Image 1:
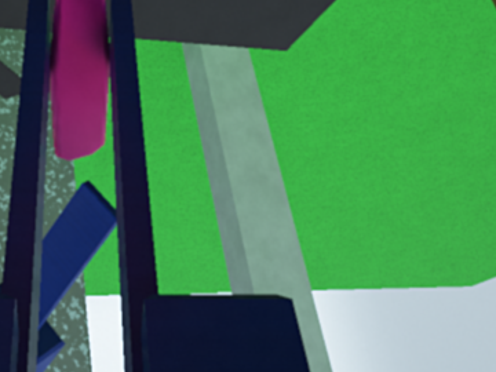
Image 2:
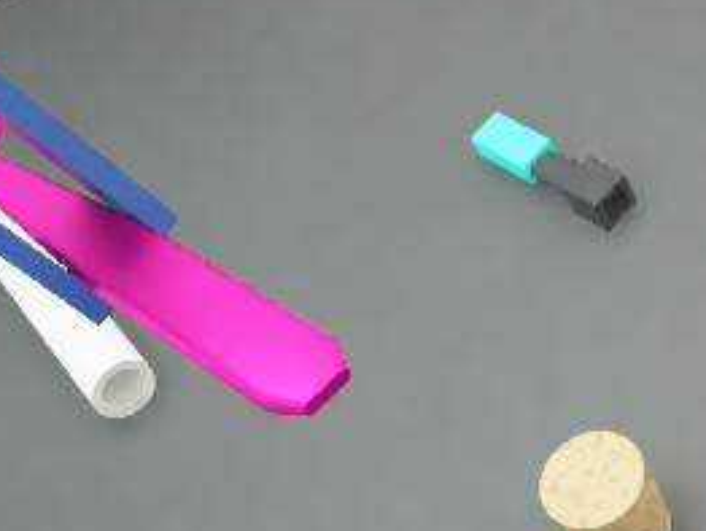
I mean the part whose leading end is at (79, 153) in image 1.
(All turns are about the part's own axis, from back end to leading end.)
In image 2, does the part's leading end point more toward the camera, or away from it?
toward

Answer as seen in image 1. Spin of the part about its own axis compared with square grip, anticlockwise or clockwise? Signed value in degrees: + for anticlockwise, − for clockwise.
17

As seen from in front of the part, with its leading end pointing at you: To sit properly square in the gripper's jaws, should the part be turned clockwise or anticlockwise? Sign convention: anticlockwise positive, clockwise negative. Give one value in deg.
17

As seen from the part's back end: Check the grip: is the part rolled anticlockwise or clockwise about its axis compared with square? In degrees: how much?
anticlockwise, 17 degrees
